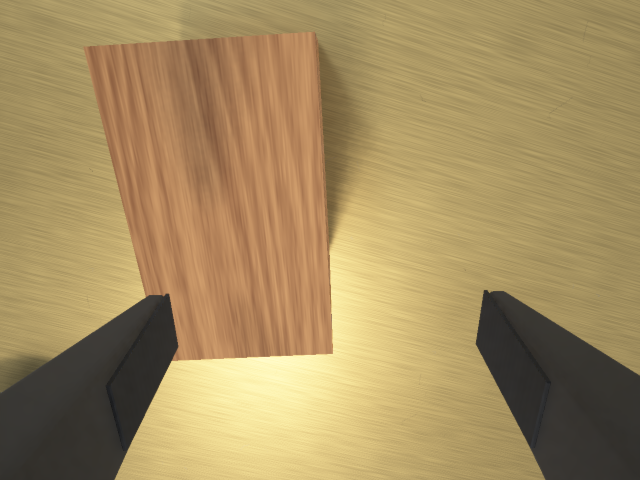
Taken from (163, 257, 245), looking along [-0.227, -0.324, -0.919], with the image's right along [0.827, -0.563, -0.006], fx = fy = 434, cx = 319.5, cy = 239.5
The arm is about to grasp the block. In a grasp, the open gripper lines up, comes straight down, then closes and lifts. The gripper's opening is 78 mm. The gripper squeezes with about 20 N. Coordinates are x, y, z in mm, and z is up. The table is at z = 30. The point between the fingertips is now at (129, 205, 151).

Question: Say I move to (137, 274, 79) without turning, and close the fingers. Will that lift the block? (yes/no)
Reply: yes

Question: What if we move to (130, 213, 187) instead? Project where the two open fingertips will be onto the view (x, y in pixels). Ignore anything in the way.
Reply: (80, 403) and (536, 399)

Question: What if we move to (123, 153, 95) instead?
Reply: (289, 338) and (478, 336)

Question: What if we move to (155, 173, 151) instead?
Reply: (326, 359) and (620, 356)

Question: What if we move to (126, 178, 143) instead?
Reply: (237, 374) and (503, 372)

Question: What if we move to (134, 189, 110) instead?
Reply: (250, 280) and (472, 277)

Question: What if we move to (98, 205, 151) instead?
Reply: (89, 374) and (375, 371)

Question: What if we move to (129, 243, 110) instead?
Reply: (132, 162) and (382, 159)

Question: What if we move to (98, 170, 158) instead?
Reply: (167, 473) and (443, 471)
